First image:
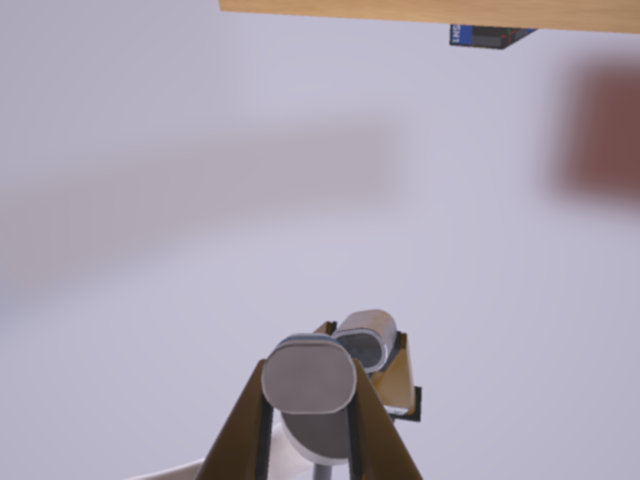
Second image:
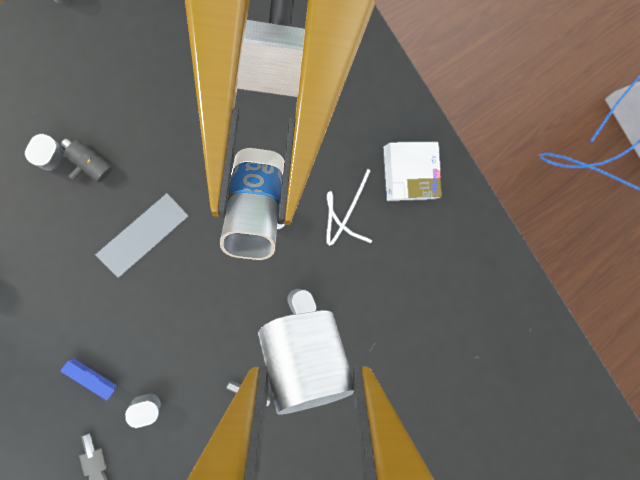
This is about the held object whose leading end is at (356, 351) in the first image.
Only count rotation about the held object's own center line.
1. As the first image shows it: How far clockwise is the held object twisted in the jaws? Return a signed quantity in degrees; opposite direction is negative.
-22.7

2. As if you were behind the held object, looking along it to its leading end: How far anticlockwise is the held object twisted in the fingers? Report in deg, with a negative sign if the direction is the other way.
-22.7

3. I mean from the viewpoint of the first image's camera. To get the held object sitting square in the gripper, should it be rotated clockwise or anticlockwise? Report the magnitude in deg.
clockwise, 22.7°
